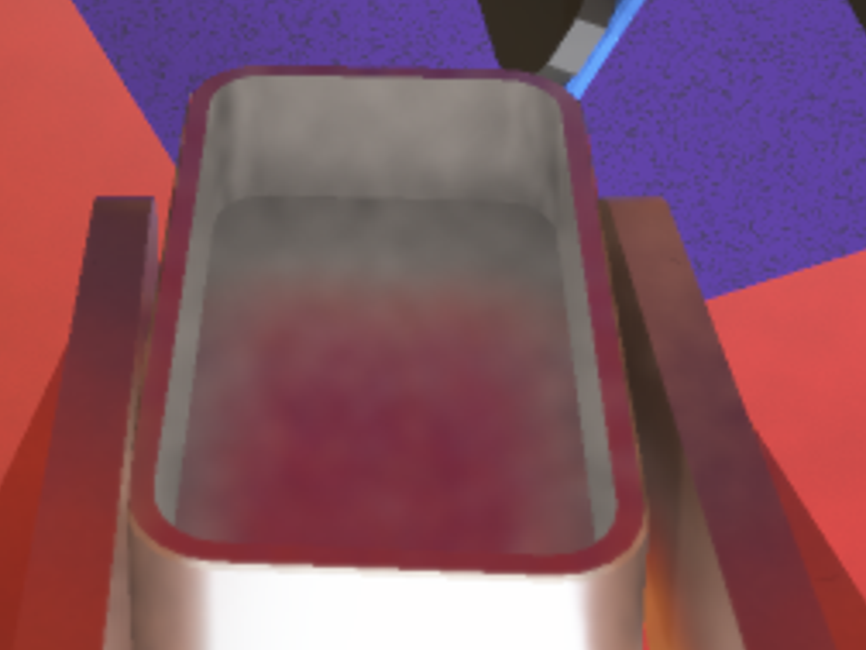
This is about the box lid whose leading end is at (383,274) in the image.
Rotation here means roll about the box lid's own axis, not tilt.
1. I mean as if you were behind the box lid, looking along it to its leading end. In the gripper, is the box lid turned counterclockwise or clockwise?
counterclockwise
